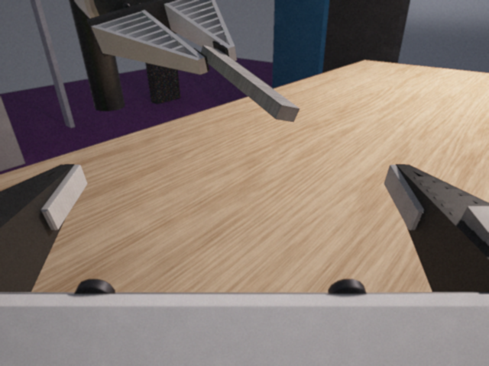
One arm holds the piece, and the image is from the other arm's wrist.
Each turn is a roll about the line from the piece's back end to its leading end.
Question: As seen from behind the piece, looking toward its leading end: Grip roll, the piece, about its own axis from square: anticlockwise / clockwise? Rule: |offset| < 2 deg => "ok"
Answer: Anticlockwise
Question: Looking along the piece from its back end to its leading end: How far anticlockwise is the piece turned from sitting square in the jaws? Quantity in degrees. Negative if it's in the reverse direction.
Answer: 31.4
